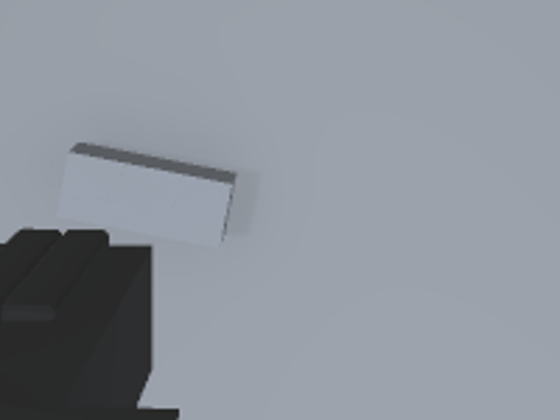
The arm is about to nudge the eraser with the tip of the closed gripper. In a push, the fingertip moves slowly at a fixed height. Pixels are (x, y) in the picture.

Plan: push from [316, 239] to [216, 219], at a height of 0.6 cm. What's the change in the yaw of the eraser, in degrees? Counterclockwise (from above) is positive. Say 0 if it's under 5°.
0
